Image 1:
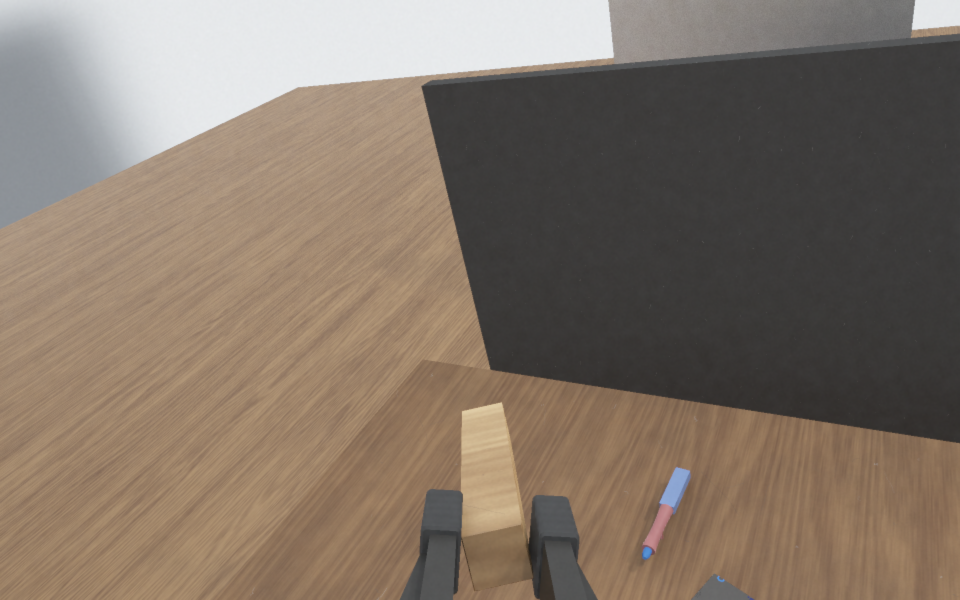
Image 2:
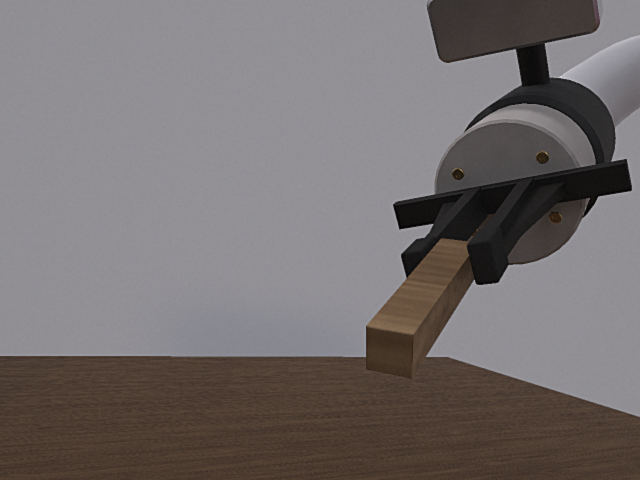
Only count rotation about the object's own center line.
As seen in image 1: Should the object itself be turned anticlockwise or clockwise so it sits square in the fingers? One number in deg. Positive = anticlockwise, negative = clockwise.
-16
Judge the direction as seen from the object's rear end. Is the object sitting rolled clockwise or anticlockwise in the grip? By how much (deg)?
anticlockwise, 16 degrees
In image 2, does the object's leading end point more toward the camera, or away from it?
toward
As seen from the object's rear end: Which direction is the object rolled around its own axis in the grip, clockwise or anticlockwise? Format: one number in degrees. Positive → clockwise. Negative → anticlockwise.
-16
